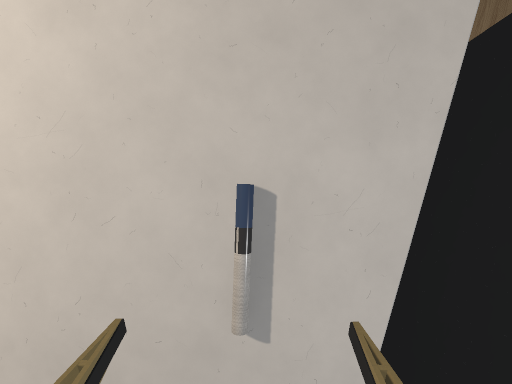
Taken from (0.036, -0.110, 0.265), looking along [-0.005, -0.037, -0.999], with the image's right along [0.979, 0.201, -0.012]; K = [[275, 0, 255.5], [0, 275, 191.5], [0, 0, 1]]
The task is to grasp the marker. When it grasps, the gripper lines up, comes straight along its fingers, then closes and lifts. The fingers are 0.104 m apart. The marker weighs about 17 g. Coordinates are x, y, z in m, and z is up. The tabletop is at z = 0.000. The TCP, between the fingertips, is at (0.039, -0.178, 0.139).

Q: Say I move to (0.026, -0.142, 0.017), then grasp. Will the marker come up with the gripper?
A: No.

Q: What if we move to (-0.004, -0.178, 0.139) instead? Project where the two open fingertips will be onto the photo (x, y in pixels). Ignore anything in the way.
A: (35, 305) and (257, 308)

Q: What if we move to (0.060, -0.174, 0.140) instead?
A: (171, 327) and (396, 331)

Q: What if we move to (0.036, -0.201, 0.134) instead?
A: (117, 363) and (329, 366)
